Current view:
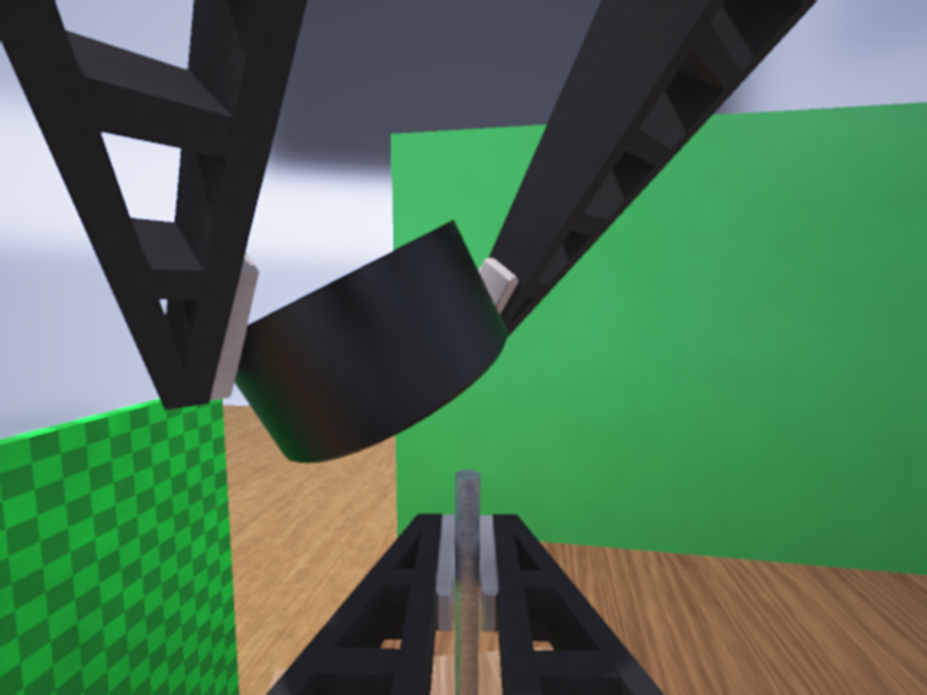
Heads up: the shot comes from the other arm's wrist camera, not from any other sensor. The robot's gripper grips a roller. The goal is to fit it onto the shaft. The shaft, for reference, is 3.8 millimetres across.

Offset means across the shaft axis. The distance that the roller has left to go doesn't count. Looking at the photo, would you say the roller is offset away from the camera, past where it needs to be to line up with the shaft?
Yes
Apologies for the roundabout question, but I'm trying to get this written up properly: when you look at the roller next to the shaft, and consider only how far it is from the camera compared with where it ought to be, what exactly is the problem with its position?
It's too far from the camera
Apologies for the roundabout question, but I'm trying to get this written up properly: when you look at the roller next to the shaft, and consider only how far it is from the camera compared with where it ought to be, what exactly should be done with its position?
Move it closer to the camera
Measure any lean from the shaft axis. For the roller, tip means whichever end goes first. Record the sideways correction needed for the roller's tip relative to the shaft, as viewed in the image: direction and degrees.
Left, 27°
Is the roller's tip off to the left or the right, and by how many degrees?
The right, 27°
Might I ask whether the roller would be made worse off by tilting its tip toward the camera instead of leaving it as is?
No
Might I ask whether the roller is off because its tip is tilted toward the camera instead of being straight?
No
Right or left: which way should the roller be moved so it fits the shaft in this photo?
right
